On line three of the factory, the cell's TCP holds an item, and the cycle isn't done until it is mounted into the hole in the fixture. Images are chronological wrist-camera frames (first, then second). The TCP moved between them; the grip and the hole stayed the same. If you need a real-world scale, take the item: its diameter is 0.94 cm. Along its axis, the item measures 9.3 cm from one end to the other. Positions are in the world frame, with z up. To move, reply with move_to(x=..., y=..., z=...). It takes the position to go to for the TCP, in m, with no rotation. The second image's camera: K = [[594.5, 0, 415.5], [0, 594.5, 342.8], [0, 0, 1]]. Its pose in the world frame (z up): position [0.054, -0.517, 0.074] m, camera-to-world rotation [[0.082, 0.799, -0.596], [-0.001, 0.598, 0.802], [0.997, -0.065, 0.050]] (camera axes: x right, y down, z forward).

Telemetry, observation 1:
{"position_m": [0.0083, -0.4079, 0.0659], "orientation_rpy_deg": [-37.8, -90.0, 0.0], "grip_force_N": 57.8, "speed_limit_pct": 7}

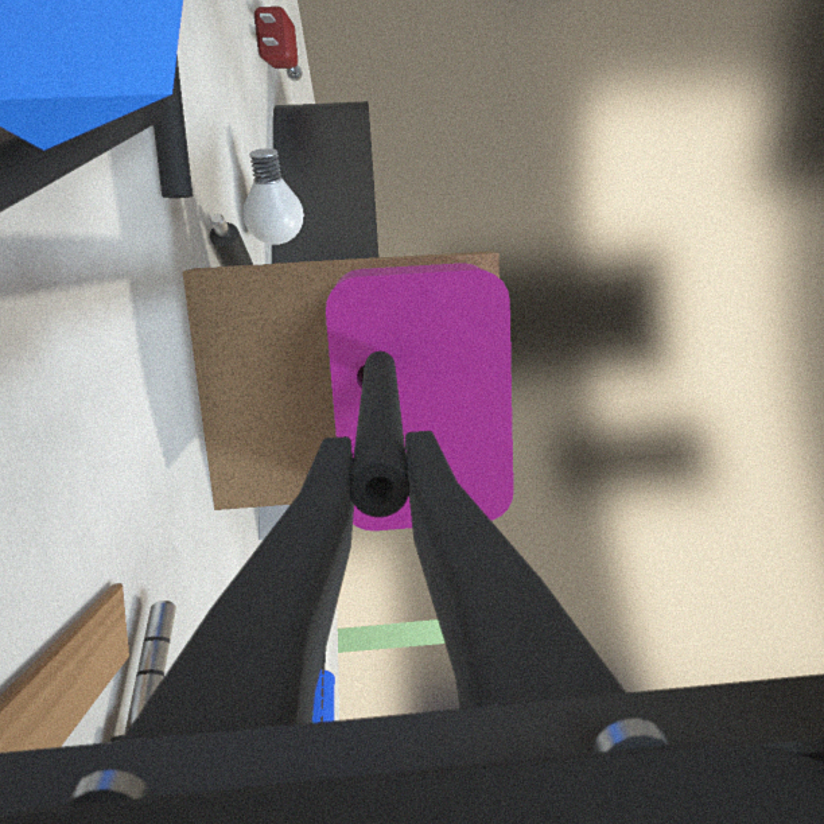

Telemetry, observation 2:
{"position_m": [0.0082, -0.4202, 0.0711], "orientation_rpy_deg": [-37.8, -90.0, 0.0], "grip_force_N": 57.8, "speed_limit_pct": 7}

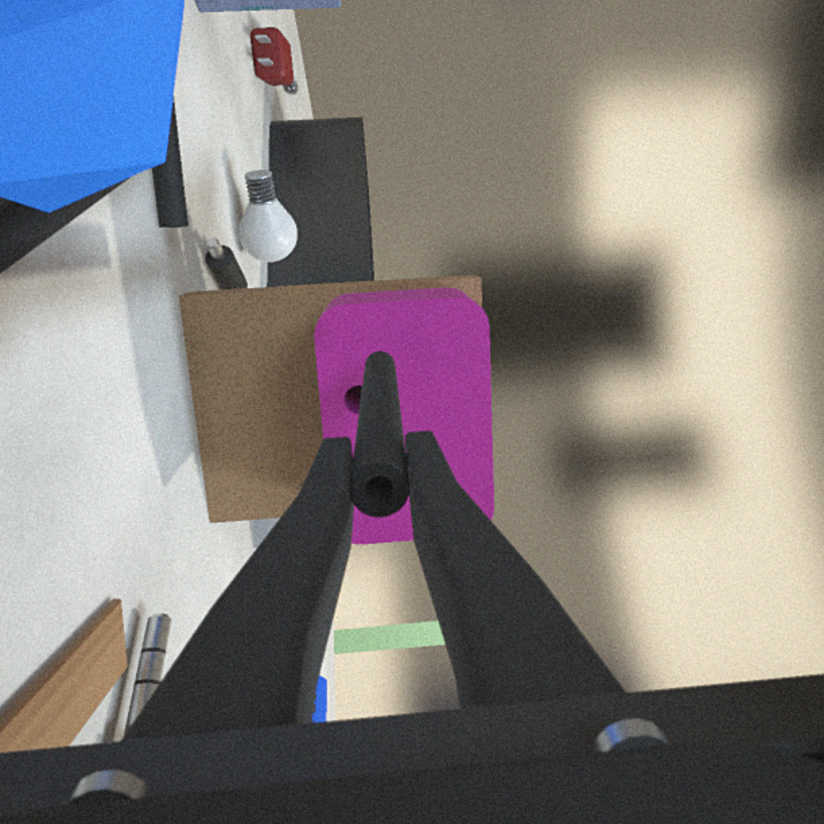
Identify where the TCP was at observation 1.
[0.0083, -0.4079, 0.0659]
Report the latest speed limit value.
7%
